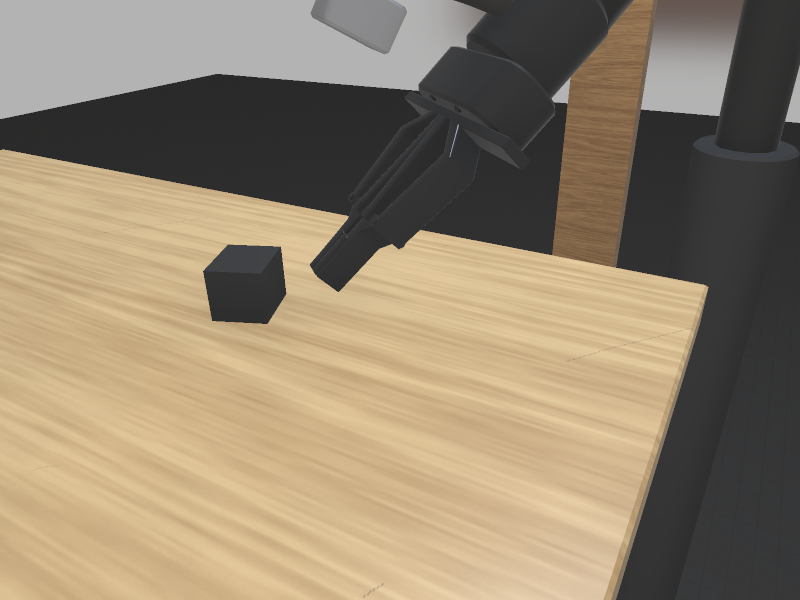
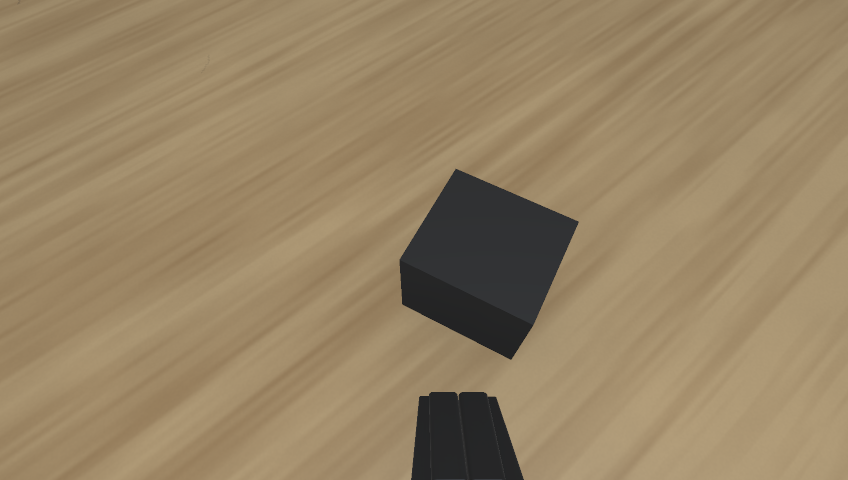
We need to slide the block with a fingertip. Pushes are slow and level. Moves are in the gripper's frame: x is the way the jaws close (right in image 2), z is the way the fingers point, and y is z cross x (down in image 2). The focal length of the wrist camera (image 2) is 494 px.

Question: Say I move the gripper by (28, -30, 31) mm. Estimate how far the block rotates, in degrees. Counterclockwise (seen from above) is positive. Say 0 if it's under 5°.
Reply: 61

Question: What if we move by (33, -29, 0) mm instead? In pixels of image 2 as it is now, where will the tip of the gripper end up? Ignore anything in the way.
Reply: (602, 322)
